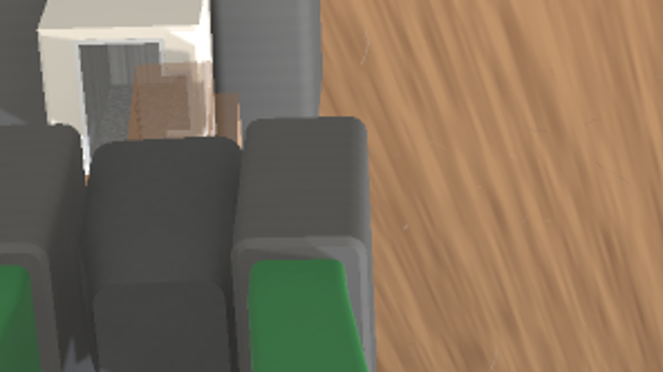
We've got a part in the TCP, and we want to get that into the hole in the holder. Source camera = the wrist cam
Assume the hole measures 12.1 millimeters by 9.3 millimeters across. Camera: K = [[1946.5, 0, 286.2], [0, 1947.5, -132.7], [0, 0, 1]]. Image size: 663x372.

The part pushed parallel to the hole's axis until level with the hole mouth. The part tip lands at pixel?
[179, 112]

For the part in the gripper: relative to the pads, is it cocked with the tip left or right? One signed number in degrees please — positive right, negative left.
-3.3

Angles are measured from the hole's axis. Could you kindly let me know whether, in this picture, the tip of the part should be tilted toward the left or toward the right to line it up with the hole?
The tip should be tilted toward the right.

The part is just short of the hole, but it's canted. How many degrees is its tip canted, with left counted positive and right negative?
+3.3°

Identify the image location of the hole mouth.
[124, 104]

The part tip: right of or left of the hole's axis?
Right

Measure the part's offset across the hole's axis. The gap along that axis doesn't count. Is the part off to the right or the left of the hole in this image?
The right

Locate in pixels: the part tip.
[178, 119]

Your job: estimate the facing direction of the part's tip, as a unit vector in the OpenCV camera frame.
[-0.02, -0.38, 0.92]

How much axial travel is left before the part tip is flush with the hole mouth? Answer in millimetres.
1.1 mm

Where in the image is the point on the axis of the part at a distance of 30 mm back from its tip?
[164, 319]
